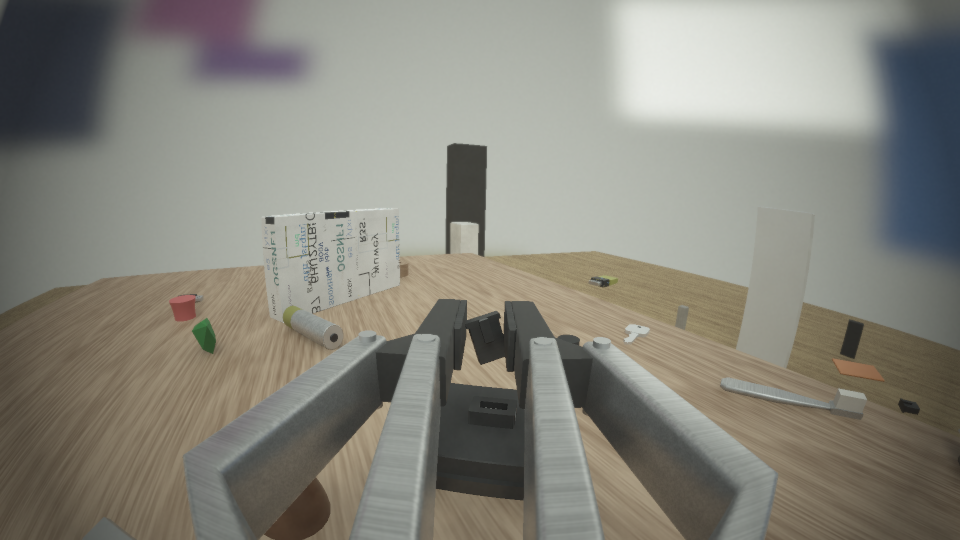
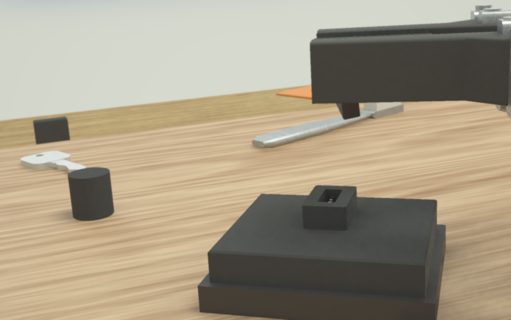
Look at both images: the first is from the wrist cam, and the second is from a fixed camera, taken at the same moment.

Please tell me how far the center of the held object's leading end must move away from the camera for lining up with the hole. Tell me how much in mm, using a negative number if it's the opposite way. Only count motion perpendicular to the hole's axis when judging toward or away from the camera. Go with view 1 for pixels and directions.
5.4
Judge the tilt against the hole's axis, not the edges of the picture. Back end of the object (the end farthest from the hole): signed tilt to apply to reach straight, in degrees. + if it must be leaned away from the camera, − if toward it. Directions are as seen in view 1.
-4°
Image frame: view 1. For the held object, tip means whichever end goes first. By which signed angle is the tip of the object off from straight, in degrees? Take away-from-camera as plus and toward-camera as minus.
-4°
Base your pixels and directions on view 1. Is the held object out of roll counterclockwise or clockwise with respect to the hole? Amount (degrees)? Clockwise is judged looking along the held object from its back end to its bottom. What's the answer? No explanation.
counterclockwise, 22 degrees
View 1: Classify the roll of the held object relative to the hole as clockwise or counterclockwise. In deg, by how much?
counterclockwise, 22 degrees
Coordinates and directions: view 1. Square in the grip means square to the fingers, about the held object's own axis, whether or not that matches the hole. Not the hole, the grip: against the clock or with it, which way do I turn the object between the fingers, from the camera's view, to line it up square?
with
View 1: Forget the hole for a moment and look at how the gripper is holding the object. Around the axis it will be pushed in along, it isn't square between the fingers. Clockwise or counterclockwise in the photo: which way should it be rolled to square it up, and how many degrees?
clockwise, 12 degrees
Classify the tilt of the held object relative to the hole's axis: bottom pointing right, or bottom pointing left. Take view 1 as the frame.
right
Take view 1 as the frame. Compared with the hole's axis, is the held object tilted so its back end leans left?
yes
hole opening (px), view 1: x=493, y=405
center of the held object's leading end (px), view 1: x=493, y=358
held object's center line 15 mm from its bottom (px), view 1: x=482, y=320
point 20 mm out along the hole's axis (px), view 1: x=495, y=361
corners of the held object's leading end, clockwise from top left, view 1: x=478, y=361, x=506, y=352, x=509, y=355, x=480, y=365
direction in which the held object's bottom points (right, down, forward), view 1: [0.28, 0.95, 0.11]
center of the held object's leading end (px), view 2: x=347, y=109
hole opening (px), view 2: x=330, y=195
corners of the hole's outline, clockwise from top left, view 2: x=325, y=189, x=342, y=189, x=335, y=202, x=316, y=201
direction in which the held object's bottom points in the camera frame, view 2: [0.17, 0.84, 0.52]
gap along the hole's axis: 23.9 mm
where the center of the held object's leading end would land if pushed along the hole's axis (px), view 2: x=349, y=196
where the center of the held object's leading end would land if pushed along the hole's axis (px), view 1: x=491, y=412
